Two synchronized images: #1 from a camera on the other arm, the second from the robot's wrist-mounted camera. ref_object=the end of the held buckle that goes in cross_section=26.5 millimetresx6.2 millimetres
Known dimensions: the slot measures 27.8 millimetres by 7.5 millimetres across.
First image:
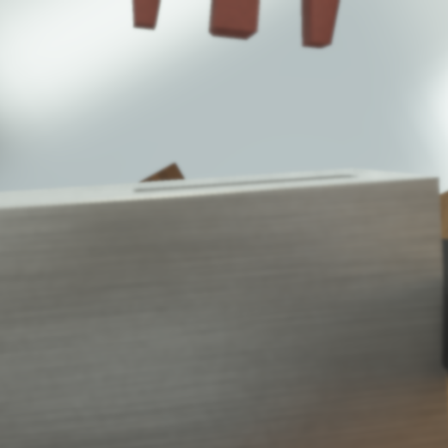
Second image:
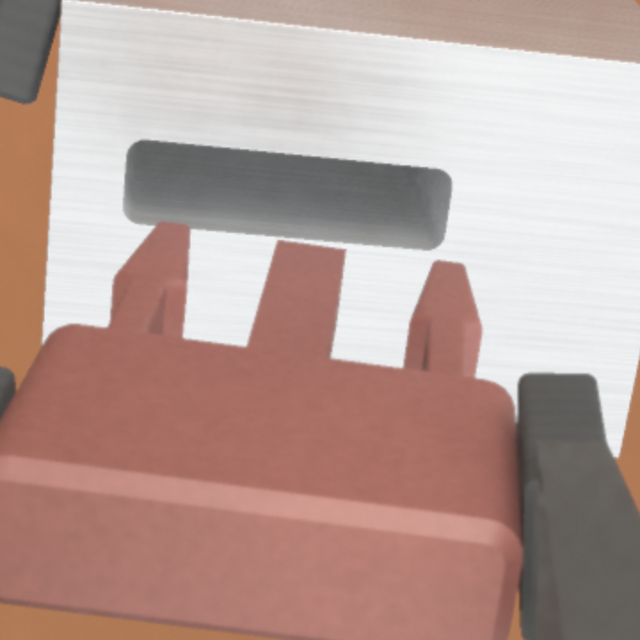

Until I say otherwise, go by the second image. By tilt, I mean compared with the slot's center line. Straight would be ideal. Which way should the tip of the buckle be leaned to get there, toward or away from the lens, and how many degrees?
Toward the lens, 3°

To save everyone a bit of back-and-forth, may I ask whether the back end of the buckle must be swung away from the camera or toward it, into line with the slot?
Away

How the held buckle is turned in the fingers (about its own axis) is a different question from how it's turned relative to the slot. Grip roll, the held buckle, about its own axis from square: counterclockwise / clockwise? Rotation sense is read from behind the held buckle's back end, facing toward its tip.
clockwise

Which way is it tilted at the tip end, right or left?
right

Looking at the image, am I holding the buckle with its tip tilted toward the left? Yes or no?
No

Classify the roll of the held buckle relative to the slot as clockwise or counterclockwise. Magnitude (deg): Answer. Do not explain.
0 deg

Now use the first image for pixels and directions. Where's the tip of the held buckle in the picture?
(232, 36)

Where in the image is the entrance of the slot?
(246, 183)

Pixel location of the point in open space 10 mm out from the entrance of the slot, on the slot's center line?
(240, 102)

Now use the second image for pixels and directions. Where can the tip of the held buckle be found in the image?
(307, 280)

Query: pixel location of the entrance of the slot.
(289, 196)

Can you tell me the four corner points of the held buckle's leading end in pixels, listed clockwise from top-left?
(156, 220), (466, 263), (455, 338), (150, 296)

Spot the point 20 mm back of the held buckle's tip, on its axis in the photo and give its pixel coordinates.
(284, 382)

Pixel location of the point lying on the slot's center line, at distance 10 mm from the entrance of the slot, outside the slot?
(296, 238)

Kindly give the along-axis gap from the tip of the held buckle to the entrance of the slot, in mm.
18.0

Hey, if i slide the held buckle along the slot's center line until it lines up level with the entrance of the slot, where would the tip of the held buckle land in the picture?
(294, 201)

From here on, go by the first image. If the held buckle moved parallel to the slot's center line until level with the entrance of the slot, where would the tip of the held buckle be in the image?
(241, 183)
